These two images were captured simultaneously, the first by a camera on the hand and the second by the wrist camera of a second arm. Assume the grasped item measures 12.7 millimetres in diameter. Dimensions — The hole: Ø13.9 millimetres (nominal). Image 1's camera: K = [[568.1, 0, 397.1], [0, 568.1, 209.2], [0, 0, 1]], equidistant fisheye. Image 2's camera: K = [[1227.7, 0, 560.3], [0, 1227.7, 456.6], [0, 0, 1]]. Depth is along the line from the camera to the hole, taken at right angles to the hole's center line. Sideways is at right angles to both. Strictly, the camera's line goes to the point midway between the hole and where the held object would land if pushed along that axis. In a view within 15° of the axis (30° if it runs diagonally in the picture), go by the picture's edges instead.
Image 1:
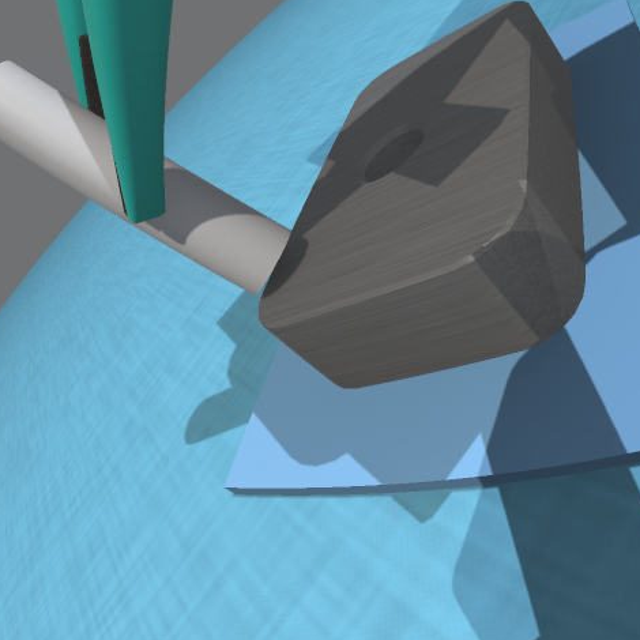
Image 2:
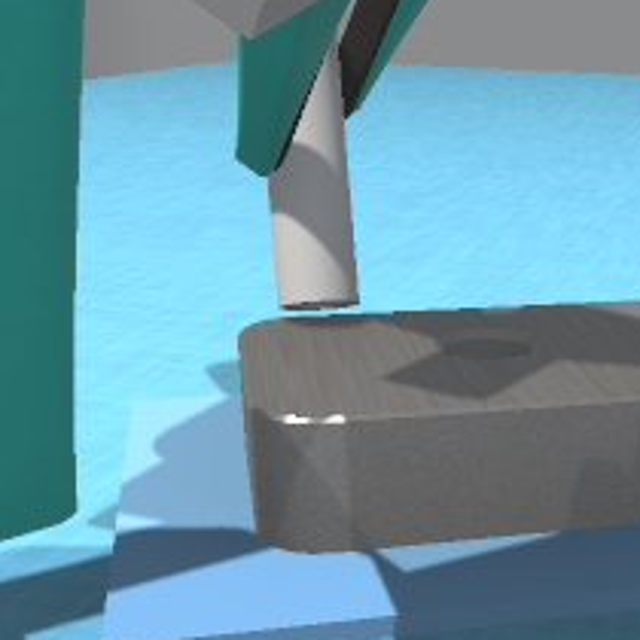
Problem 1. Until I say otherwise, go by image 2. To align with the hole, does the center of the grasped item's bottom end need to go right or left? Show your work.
Bottom at (319, 305), hole at (487, 343)
Gap along the axis ≈ 2.4 mm
Pushed straight in, it lands at (319, 320)
Its miss has a component of 166.5 px left
Scale that way ≈ 6.51 px/mm
Offset = 166.5 / 6.51 = 25.6 mm
So: right
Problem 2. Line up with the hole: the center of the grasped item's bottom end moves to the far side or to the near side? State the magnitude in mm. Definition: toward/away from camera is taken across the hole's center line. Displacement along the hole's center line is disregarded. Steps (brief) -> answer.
Image 2: bottom at (319, 305), hole at (487, 343)
Image 1: bottom at (272, 262), hole at (389, 150)
Let g be the gap along the axis, d the offset away from image 2's camera, and s the offset to the right in image 2
s ≈ -25.6 mm
In image 2 it looks 5.7 mm out along the axis: 0.96 g + 0.28 d + 0.02 s = 5.7
In image 1 it looks -27.1 mm across the axis (right is positive): -0.76 d + 0.65 s = -27.1
Solving: g = 2.5 mm, d = 13.8 mm
So: 13.8 mm to the near side
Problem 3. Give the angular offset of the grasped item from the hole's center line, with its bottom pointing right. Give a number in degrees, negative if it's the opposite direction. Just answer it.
3
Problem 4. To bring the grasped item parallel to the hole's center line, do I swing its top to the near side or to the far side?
near side
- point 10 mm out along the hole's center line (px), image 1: (355, 110)
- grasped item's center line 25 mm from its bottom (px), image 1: (145, 188)
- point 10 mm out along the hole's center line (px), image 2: (487, 278)
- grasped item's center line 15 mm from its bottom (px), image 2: (311, 210)
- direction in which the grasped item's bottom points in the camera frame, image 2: [0.08, 1.00, 0.02]
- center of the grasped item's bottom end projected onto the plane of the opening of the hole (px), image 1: (282, 271)
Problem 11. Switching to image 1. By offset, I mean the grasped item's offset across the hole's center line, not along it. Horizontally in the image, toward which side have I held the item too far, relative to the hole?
The left.
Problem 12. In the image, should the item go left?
No
